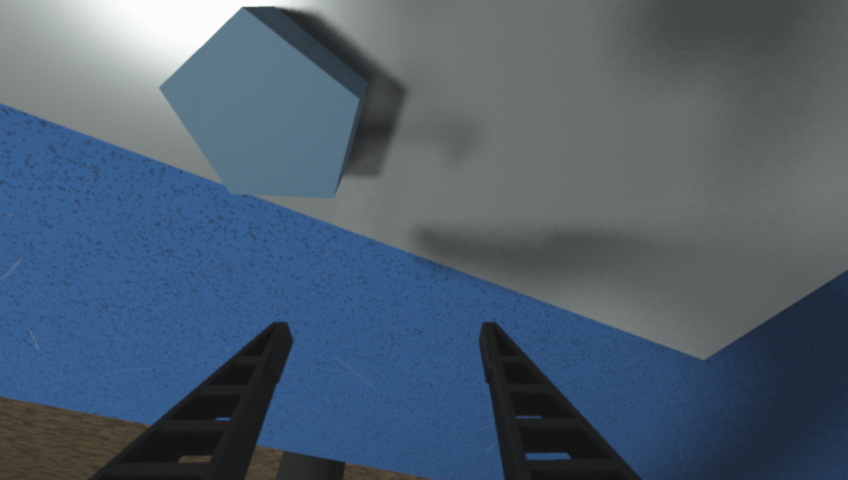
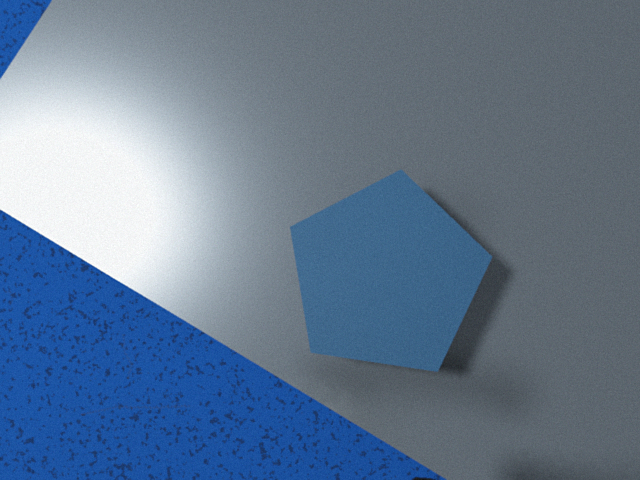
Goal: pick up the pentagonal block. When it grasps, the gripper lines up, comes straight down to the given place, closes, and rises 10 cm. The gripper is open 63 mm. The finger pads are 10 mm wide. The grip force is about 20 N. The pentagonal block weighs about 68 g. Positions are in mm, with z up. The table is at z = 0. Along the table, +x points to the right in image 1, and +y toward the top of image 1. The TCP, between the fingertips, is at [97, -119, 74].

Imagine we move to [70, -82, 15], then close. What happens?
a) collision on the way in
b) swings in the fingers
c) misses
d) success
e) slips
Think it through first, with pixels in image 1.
Open fingertips: [249, 158] and [403, 160]
Their height above the table: 15 mm
Way in: a finger hits the pentagonal block at [231, 157].
Answer: a
